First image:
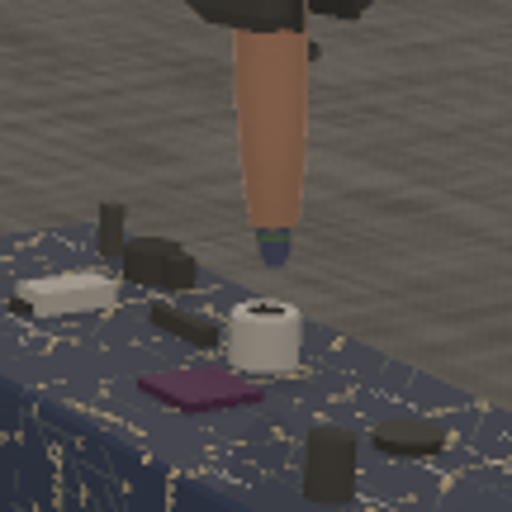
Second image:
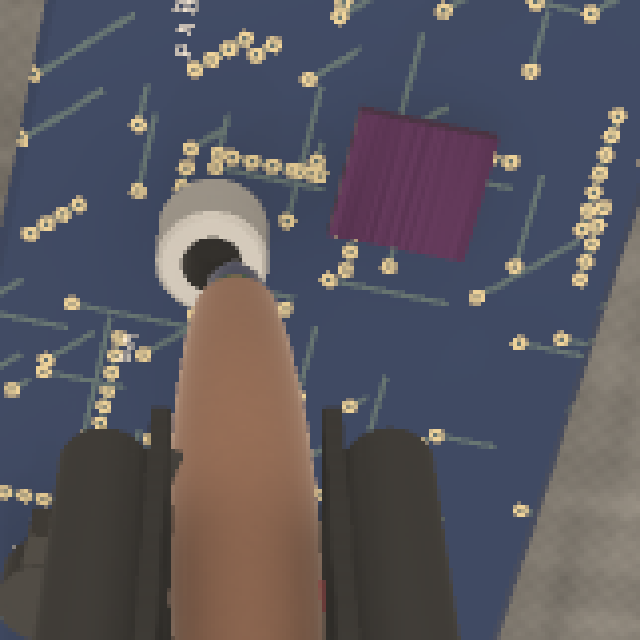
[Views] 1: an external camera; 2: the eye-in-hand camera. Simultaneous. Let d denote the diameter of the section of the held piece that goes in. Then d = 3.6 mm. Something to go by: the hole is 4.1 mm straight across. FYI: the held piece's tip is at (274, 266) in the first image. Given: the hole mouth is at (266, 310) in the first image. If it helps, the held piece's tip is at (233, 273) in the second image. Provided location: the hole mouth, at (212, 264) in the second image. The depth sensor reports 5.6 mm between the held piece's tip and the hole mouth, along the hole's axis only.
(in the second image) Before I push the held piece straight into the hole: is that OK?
No. Tilt the held piece's back end 4° closer to the camera, pivoting on its tip. Move the held piece 1.4 mm left and 2.2 mm farther from the camera. Then push it straight in.

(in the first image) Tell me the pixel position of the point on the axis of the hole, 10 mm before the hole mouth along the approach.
(271, 219)

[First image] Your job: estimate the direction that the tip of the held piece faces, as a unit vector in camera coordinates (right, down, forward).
[0.02, 0.99, 0.14]

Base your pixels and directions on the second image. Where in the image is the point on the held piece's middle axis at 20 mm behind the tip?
(241, 463)

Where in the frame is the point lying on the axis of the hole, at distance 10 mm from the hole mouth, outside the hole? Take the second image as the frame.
(209, 336)

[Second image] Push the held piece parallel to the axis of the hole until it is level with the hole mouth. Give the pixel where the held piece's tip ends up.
(234, 235)

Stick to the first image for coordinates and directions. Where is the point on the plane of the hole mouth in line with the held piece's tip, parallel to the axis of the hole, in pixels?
(271, 317)

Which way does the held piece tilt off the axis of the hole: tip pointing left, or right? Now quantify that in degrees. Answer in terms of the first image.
4° right

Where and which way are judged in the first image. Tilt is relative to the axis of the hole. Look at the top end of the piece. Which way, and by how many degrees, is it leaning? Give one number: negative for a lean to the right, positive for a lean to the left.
+4°

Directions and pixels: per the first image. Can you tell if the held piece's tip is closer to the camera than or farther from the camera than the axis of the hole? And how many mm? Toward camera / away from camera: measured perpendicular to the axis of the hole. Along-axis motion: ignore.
2.5 mm closer

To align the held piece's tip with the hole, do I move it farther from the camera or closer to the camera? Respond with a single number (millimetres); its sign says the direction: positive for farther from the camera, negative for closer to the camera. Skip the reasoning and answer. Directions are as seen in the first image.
+2.5
